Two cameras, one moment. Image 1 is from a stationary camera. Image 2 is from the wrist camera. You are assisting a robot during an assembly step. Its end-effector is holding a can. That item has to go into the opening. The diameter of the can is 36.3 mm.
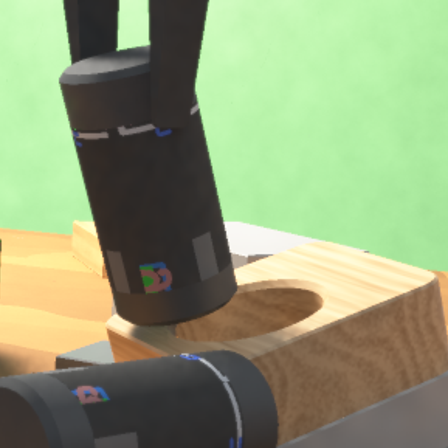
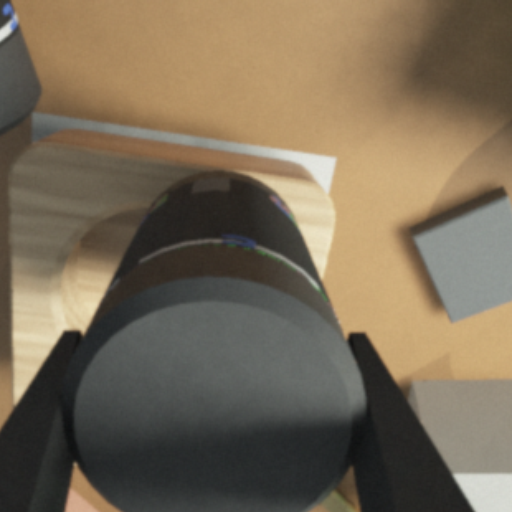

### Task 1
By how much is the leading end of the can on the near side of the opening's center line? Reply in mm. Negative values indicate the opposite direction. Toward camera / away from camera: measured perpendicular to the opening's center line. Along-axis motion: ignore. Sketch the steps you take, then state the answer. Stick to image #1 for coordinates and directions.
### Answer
Image #1: leading end at x=178, y=305, opening at x=248, y=309
Image #2: leading end at x=219, y=255, opening at x=153, y=305
Let g be the gap along the axis, d the offset away from image #1's camera, and s the offset to the right in image #1
s ≈ -19.6 mm
In image #1 it looks 5.5 mm out along the axis: 0.95 g + 0.32 d + 0.01 s = 5.5
In image #2 it looks 11.1 mm across the axis (right is positive): 0.96 d - 0.27 s = 11.1
Solving: g = 4.0 mm, d = 6.0 mm
So: -6.0

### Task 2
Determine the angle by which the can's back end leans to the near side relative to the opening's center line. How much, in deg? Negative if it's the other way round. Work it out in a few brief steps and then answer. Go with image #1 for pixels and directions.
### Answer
If it were straight, the can would be seen about 72° from end-on
It's seen about 71° from end-on
Its back end leans 72 - 71 = 1° to the near side, so its leading end points to the far side
So: 1
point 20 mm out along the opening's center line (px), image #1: x=234, y=244
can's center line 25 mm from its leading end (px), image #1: x=160, y=224
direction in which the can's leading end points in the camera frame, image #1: [0.18, 0.90, 0.39]
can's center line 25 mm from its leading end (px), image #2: x=218, y=293
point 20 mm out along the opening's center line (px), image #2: x=143, y=340
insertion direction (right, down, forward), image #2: [0.01, -0.48, 0.88]
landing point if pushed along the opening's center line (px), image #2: x=219, y=250
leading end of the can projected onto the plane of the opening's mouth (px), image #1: x=181, y=317
